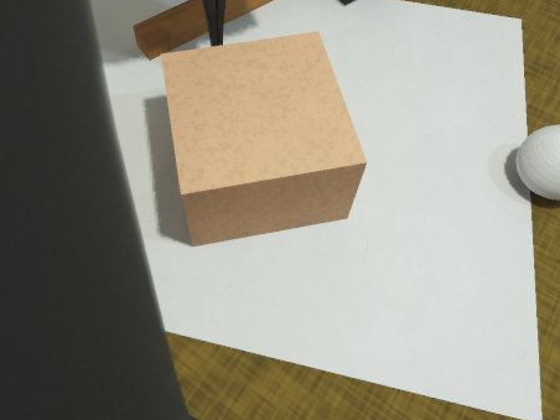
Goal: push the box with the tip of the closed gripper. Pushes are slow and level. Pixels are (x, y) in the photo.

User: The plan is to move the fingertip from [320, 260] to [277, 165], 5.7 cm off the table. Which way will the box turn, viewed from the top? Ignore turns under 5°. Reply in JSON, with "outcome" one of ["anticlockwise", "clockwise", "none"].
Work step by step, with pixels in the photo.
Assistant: In the photo, it goes mostly up.
The center of mass is at [256, 138]. Projected to the push's height, it's at [256, 121].
The push's line passes through the center of mass.
Pushing up, through the center of mass, slides it with almost no turn.
Answer: {"outcome": "none"}
